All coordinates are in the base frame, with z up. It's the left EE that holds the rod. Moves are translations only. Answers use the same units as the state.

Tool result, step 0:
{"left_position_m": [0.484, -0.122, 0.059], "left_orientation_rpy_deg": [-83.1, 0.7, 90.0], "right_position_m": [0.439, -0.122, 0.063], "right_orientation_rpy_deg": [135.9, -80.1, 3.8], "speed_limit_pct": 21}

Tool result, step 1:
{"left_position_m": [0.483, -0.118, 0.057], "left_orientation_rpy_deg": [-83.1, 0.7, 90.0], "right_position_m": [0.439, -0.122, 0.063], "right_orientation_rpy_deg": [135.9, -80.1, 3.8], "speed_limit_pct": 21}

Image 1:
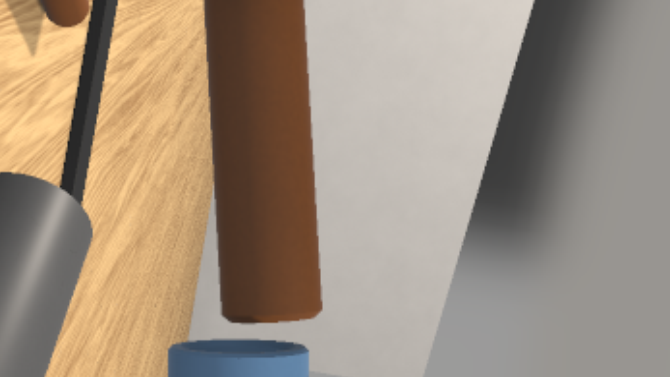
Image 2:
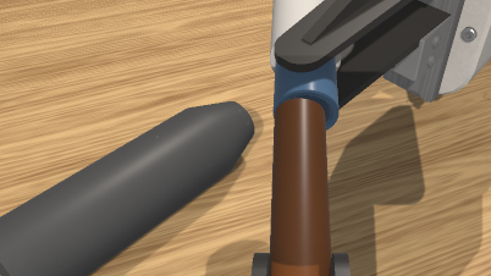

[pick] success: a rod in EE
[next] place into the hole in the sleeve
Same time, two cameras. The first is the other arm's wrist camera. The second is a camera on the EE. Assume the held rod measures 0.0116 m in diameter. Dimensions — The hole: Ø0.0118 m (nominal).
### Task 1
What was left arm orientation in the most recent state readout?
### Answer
[-83.1, 0.7, 90.0]
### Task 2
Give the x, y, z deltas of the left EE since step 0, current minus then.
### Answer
[-0.001, 0.004, -0.002]
